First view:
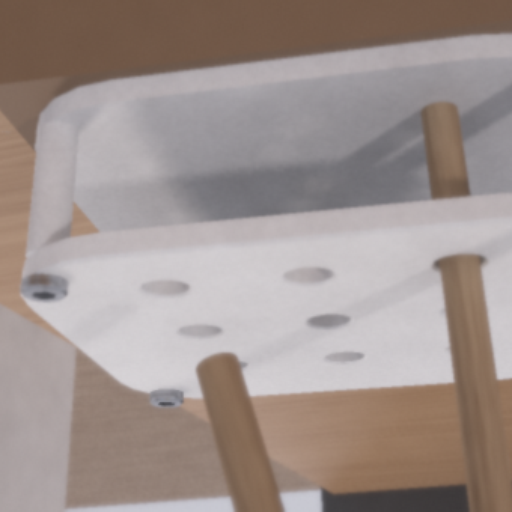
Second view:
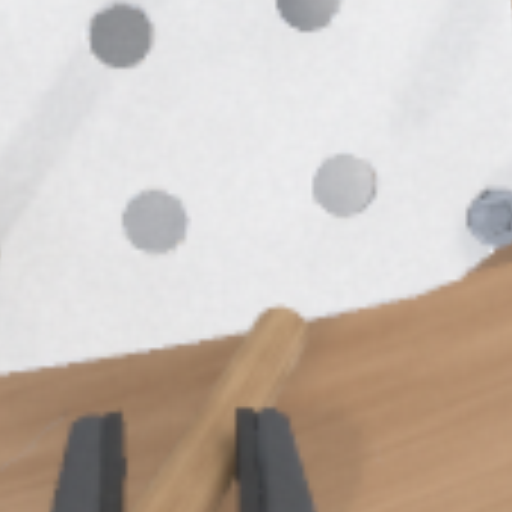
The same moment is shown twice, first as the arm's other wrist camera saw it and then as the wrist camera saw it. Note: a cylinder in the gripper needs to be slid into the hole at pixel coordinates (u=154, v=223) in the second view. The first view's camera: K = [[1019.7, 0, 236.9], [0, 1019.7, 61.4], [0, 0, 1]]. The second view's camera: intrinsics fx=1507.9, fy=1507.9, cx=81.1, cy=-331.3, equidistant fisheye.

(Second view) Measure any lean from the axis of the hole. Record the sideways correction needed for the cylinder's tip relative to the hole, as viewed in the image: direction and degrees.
Left, 15°

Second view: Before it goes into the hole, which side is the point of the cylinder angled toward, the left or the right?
It's angled toward the right.

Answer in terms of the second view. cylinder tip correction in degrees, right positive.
-15

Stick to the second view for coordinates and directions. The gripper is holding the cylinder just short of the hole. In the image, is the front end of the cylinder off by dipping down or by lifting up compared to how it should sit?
up

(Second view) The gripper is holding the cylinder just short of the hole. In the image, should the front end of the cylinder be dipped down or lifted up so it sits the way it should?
down

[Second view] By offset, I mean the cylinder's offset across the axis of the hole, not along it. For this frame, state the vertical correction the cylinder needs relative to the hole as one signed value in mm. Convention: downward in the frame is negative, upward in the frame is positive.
+8.4 mm

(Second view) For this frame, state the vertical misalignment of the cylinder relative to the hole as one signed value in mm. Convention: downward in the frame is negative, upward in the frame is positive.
-8.4 mm

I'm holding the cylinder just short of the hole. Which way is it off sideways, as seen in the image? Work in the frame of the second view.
Right.

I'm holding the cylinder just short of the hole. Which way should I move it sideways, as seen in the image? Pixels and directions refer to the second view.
Left.

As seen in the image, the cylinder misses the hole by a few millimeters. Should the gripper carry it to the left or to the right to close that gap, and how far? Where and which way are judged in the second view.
To the left, 10.2 mm
